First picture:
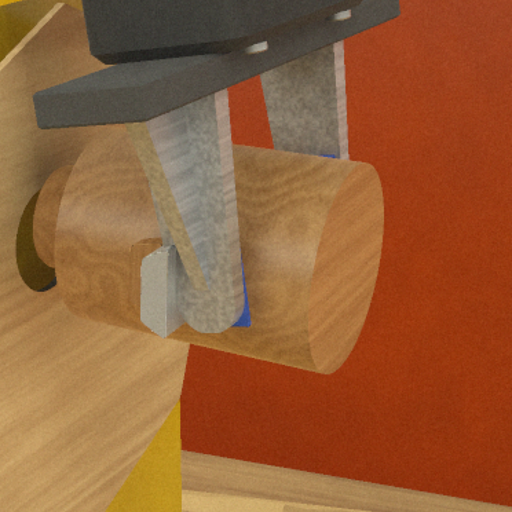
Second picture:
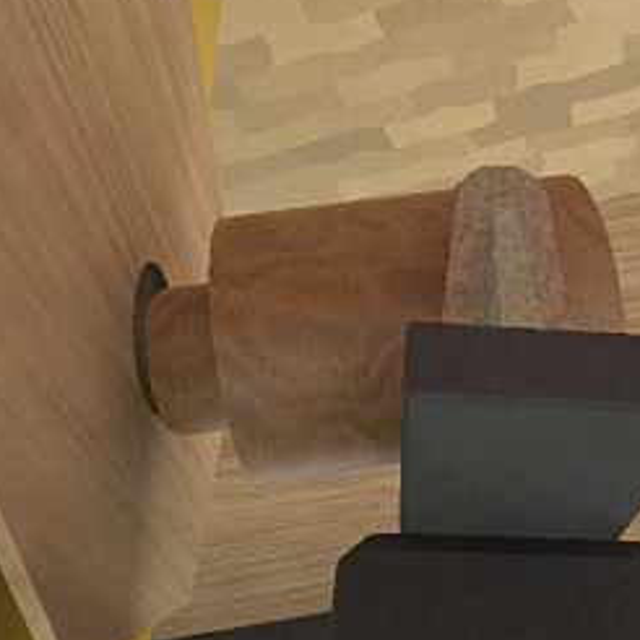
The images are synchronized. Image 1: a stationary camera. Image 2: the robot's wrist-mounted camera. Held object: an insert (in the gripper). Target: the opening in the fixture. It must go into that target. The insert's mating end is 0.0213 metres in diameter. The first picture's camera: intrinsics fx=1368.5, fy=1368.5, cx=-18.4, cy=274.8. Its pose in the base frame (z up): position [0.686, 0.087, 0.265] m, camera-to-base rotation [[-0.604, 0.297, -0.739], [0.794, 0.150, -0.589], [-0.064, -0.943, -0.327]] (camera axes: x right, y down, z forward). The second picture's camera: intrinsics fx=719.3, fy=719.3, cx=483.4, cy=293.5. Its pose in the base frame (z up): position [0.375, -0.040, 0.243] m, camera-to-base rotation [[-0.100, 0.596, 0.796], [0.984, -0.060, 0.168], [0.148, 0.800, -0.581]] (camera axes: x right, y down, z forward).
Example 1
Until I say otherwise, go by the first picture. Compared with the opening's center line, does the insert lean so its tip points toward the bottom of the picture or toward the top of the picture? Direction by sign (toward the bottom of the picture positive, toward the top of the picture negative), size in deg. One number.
-2
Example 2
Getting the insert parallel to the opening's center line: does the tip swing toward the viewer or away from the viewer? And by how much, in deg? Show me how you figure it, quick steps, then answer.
If it were straight, the insert would be seen about 57° from end-on
It's seen about 61° from end-on
Its tail end leans 61 - 57 = 4° away from the viewer, so its tip points toward the viewer
Answer: away, 4°
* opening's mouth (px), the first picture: x=47, y=238
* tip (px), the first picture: x=58, y=215
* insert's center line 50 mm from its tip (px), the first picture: x=291, y=259
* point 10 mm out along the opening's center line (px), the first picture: x=88, y=245
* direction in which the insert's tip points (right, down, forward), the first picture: [-0.84, -0.18, 0.52]
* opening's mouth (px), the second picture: x=157, y=338
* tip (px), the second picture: x=170, y=363
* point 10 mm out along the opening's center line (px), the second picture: x=228, y=333
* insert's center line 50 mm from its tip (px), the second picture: x=512, y=310
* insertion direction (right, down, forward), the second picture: [-0.98, 0.06, -0.17]
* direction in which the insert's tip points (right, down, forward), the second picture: [-0.98, 0.15, -0.15]
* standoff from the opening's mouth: 2.5 mm
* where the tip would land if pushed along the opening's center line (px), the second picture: x=151, y=364
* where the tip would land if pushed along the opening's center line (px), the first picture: x=48, y=214
